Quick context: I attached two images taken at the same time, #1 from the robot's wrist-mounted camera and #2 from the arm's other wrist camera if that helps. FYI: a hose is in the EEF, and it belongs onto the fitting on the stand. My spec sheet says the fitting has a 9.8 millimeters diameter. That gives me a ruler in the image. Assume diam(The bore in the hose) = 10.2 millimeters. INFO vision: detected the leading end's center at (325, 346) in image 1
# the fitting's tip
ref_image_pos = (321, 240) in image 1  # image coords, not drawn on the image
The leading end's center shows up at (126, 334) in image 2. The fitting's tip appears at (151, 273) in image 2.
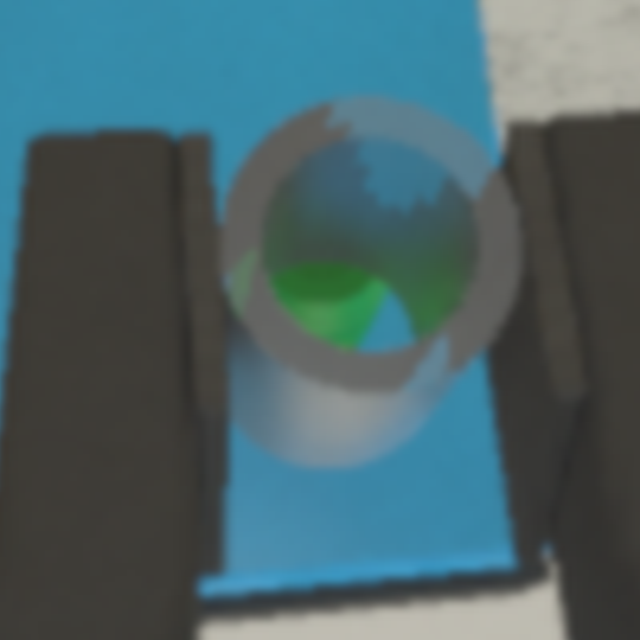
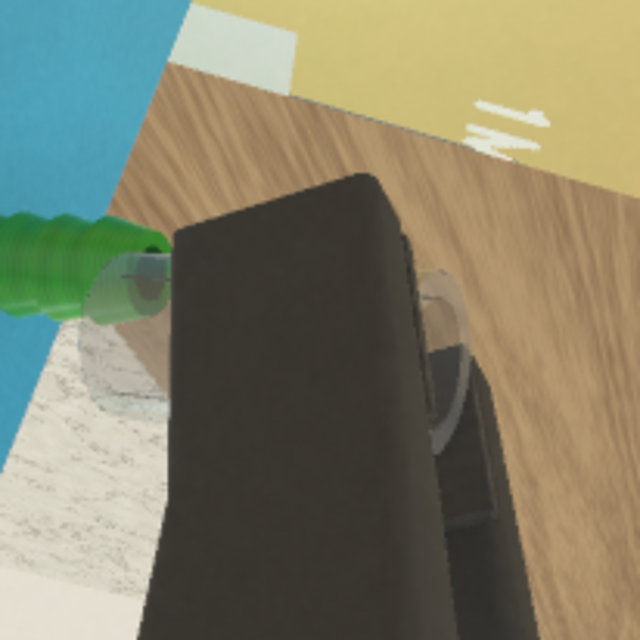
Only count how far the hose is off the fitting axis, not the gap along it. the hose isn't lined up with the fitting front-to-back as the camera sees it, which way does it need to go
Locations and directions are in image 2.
back, away from the camera

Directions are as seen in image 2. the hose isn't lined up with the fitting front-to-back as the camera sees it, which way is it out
forward, toward the camera

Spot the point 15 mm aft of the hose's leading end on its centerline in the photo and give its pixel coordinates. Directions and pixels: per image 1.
(346, 297)

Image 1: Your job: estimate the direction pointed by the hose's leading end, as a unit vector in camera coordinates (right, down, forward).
[-0.02, 0.26, 0.96]

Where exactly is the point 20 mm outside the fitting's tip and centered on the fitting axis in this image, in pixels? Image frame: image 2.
(359, 288)

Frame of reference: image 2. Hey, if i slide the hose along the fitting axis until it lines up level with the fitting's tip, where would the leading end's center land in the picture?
(124, 334)

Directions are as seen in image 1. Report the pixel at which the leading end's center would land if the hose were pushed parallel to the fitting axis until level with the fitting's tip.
(325, 347)
